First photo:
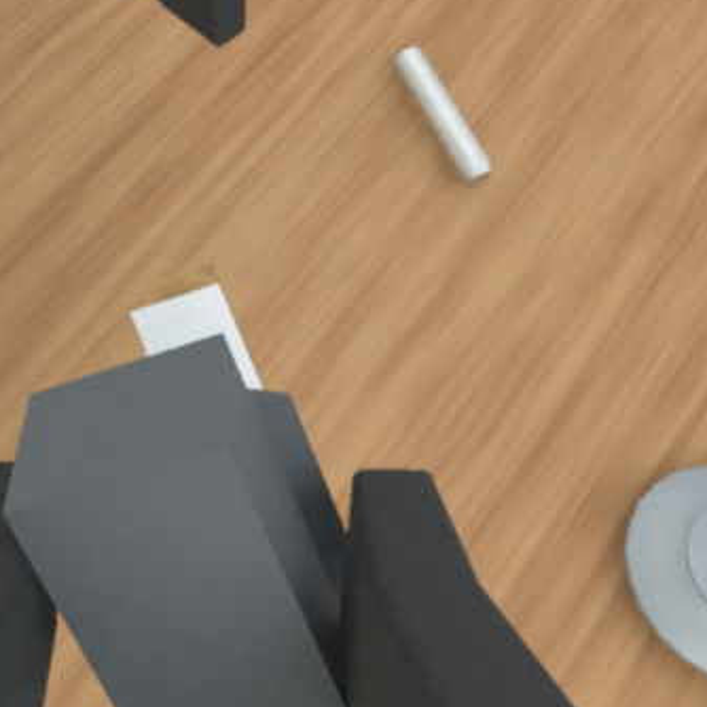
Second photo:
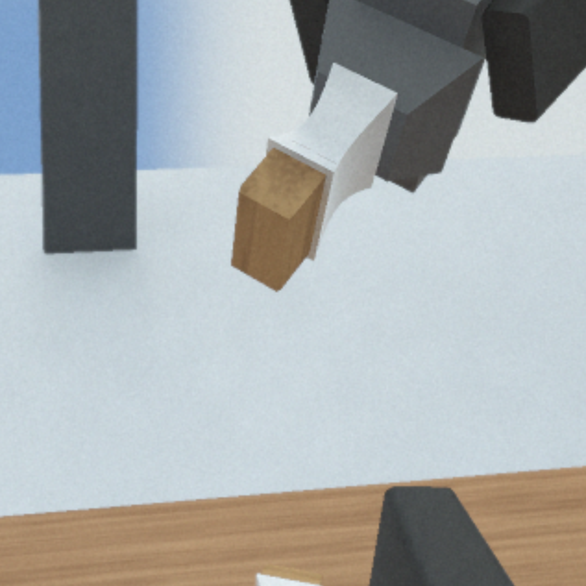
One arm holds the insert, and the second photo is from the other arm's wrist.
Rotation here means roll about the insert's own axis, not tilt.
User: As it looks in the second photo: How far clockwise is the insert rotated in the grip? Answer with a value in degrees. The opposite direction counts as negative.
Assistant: +22

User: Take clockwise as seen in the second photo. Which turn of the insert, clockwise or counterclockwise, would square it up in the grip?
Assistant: counterclockwise
